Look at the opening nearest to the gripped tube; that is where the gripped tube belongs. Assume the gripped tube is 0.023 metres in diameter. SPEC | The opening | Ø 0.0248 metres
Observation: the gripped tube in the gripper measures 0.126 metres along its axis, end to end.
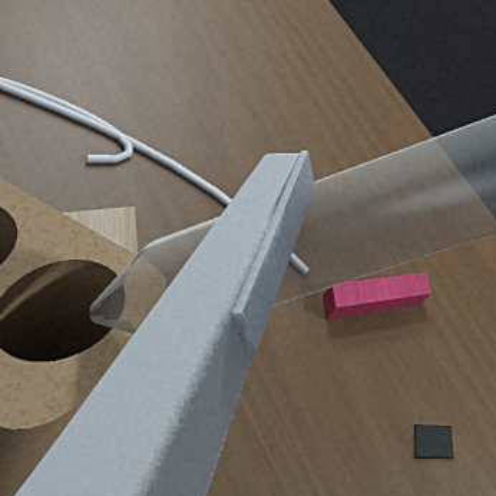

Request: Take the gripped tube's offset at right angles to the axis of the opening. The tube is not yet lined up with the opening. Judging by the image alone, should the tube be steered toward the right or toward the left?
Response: Toward the left
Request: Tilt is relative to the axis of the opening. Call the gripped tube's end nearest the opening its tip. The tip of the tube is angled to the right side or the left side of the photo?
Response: It is angled to the left side.
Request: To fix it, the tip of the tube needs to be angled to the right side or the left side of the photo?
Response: It needs to be angled to the right side.
